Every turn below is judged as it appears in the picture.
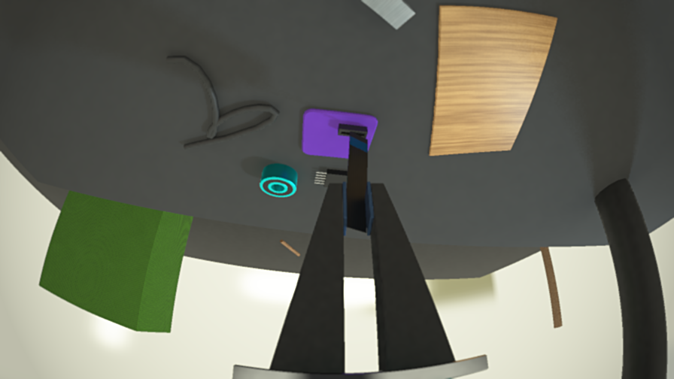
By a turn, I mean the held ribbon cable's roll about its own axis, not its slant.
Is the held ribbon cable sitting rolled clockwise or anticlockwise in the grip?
clockwise
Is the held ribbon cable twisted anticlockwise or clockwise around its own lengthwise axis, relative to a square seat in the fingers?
clockwise
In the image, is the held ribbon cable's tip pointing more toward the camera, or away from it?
away
